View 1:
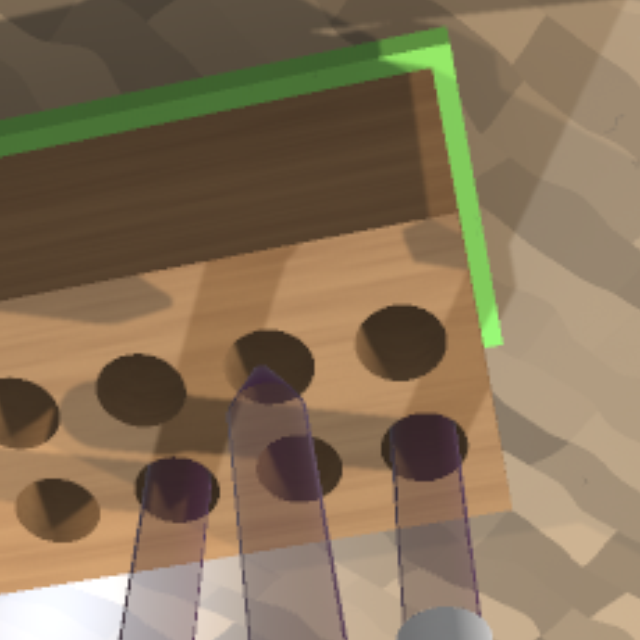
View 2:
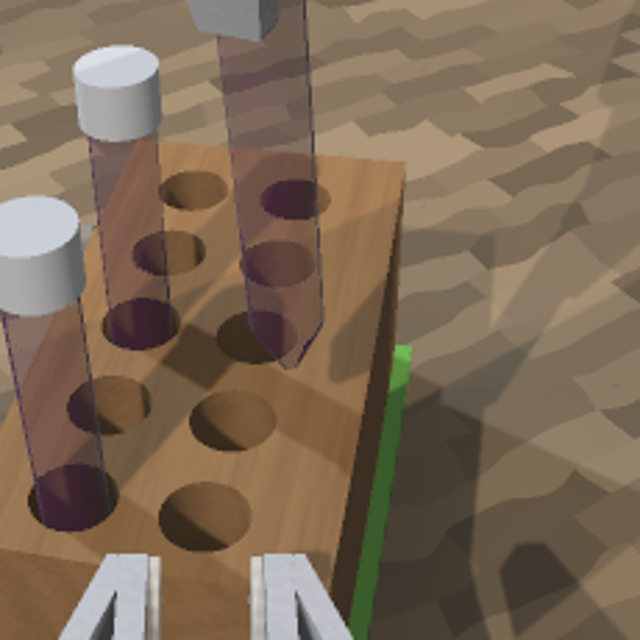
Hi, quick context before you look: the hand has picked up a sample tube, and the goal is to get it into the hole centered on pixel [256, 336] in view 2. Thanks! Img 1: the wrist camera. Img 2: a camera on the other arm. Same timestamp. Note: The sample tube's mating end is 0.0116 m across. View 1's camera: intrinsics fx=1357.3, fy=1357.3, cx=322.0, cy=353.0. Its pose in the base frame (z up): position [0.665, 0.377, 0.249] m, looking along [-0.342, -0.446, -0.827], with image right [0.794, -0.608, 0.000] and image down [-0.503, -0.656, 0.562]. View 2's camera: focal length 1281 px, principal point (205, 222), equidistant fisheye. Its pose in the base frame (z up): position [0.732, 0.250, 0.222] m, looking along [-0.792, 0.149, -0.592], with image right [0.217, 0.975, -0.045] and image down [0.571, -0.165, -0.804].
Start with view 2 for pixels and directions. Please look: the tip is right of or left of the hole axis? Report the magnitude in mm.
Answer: 5.6 mm right
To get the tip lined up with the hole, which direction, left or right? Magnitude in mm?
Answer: 5.6 mm left
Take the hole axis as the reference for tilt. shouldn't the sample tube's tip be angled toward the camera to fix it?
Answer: yes
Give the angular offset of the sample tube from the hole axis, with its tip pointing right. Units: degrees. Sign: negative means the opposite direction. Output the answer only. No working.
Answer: 3
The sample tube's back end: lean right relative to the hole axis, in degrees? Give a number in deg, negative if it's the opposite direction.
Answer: -3
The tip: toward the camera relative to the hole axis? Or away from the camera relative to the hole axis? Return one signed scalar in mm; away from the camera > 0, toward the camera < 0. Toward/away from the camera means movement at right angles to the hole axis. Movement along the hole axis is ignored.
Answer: -25.4
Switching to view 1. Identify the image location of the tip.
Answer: (261, 373)
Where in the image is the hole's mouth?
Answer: (140, 391)
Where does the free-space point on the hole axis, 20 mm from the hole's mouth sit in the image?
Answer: (126, 466)
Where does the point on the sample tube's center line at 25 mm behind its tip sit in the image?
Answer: (276, 480)
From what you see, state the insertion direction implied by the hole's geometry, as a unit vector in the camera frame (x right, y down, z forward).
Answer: [0.00, -0.56, 0.83]
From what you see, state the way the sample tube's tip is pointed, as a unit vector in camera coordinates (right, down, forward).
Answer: [-0.12, -0.56, 0.82]
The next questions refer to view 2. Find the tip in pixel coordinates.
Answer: (290, 363)
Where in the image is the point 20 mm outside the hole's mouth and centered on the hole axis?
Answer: (254, 250)
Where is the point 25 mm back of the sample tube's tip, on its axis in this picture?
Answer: (280, 250)
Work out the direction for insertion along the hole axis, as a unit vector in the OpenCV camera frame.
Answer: [0.05, 0.80, 0.59]
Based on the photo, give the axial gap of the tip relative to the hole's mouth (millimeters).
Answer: 16.6
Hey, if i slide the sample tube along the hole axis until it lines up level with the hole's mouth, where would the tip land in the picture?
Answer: (290, 435)
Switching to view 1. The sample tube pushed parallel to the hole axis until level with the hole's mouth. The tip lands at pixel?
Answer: (265, 314)
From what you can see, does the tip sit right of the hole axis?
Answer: Yes
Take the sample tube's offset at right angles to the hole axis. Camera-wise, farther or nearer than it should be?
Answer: Nearer
